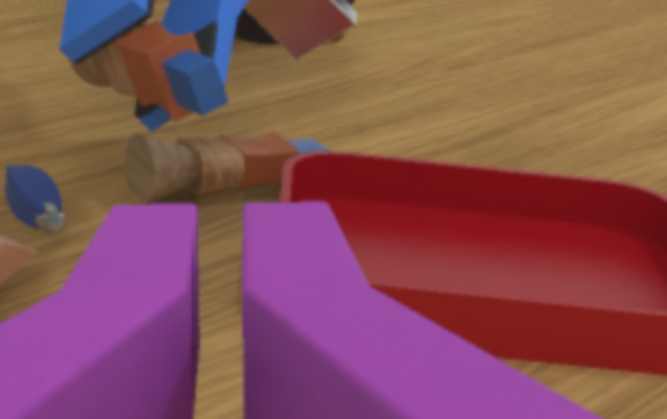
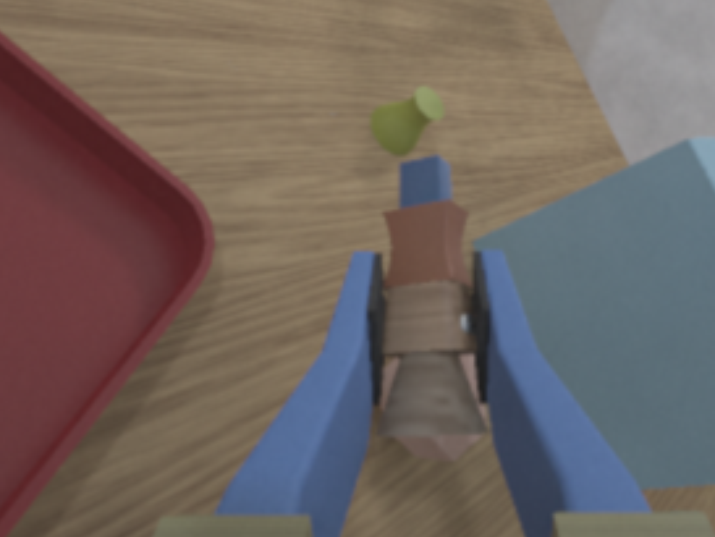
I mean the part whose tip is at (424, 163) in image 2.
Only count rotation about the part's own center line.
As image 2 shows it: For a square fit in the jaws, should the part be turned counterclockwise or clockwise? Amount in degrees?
Clockwise, 26°

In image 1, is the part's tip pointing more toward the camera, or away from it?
Toward

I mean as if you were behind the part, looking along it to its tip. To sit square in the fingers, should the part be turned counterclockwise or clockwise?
Clockwise

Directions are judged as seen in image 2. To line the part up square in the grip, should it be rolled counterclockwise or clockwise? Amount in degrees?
Clockwise, 26°

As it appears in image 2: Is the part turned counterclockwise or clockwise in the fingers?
Counterclockwise
